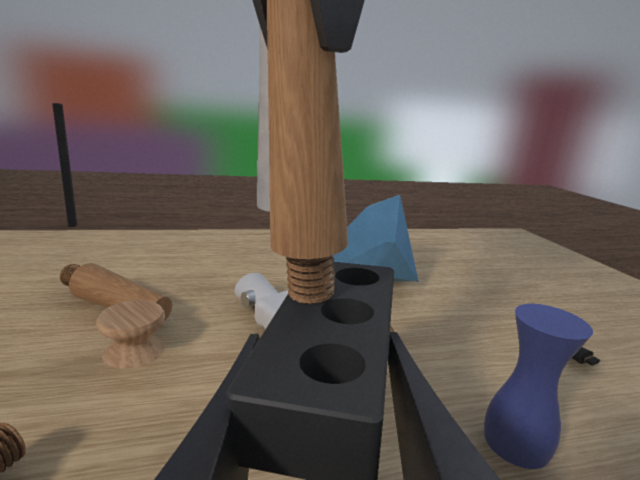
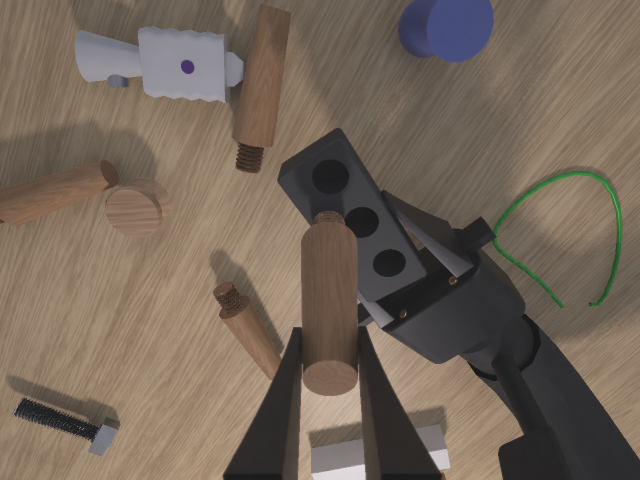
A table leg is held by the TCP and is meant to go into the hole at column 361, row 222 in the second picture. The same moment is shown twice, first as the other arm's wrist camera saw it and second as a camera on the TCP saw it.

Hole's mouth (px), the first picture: [347, 310]
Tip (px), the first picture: [311, 292]
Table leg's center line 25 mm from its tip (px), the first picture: [308, 222]
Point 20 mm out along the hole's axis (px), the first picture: [350, 250]
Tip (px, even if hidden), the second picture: [328, 224]
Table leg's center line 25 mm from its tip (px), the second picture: [329, 254]
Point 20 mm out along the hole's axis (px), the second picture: [365, 243]
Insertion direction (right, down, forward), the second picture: [0.01, -0.49, 0.87]
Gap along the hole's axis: 0.7 mm
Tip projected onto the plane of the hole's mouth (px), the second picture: [328, 223]
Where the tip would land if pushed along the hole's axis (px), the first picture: [311, 294]
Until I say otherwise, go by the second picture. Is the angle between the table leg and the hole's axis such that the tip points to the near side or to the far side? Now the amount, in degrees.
4° to the near side
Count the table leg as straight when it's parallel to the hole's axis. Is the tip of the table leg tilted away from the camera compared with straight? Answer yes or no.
no
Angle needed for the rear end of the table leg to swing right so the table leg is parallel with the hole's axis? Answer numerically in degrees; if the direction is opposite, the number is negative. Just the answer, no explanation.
1
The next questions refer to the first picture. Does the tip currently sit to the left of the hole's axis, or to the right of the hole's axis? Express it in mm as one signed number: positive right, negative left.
-11.9
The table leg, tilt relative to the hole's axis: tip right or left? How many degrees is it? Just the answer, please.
3° right
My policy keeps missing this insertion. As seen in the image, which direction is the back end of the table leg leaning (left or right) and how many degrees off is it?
Left, 3 degrees
